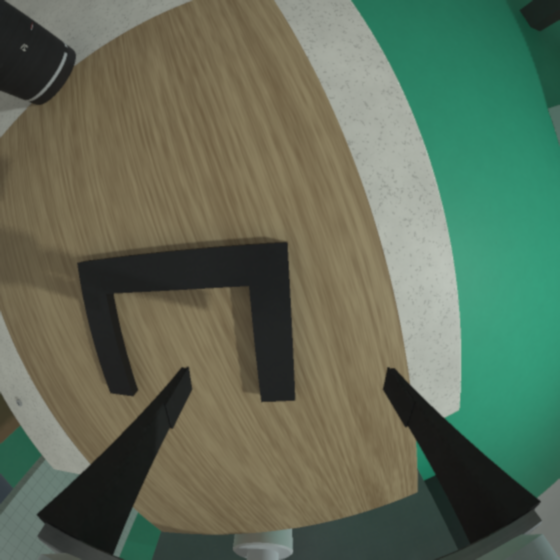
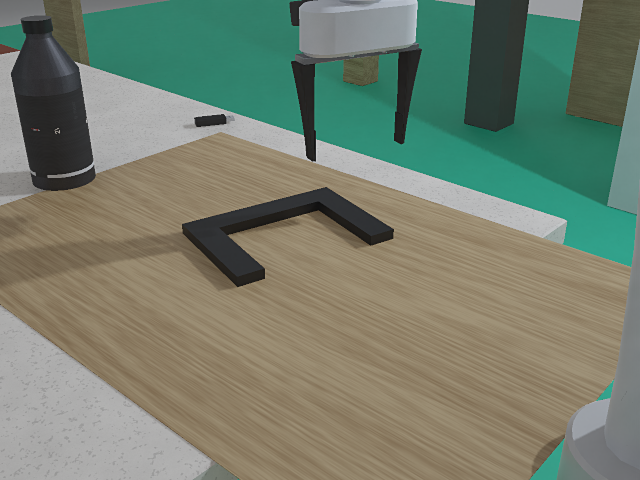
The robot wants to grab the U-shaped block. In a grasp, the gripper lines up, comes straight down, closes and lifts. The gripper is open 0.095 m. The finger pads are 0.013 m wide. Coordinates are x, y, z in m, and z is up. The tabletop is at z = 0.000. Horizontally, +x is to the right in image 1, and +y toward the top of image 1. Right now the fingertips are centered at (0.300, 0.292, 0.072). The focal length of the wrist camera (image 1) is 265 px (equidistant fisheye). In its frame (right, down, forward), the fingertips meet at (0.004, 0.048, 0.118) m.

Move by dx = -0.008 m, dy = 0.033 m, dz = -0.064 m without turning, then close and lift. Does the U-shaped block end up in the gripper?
No

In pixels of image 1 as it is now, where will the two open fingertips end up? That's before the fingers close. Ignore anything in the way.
(203, 283) and (344, 285)

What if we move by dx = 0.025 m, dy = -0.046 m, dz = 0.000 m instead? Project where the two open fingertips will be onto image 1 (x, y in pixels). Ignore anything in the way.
(247, 446) and (407, 436)

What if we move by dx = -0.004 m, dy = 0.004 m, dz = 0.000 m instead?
(182, 370) and (379, 372)

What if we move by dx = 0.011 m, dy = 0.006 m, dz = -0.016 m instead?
(217, 353) and (394, 351)

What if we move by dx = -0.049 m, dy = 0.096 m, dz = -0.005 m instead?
(94, 184) and (288, 168)

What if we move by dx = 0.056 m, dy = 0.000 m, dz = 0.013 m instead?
(310, 397) and (482, 376)

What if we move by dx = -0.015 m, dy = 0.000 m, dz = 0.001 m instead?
(162, 375) and (356, 381)
